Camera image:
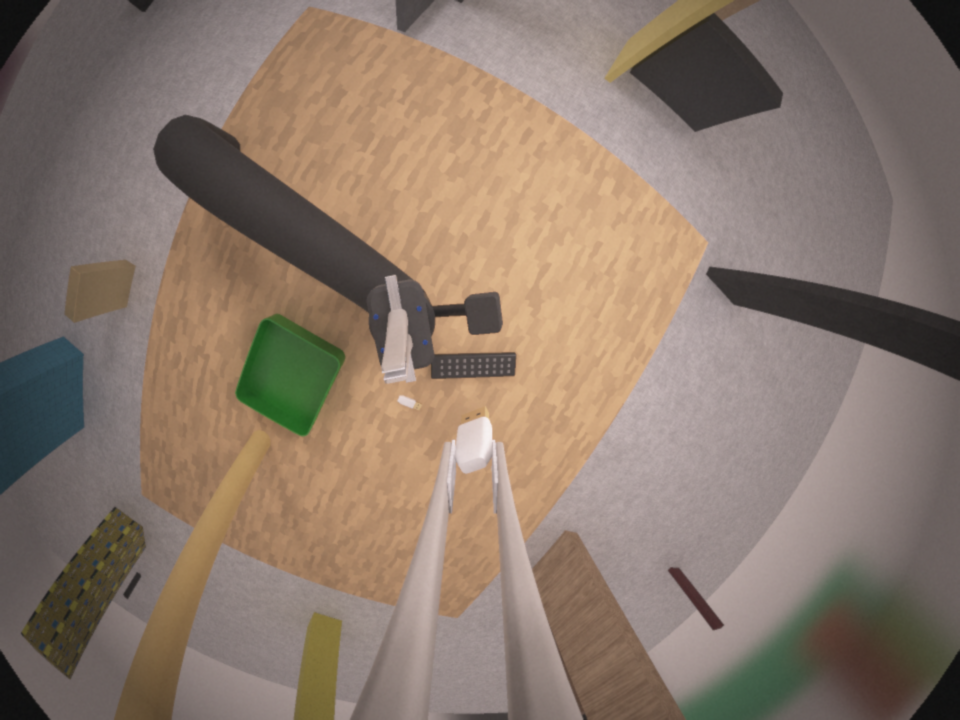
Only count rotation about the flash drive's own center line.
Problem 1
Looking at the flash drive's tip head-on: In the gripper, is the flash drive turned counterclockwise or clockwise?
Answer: clockwise
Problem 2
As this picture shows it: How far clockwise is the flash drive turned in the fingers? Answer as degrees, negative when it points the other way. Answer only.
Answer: -24
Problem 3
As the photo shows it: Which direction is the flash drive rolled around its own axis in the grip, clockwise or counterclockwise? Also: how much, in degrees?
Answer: counterclockwise, 24 deg
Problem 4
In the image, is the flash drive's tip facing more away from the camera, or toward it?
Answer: away
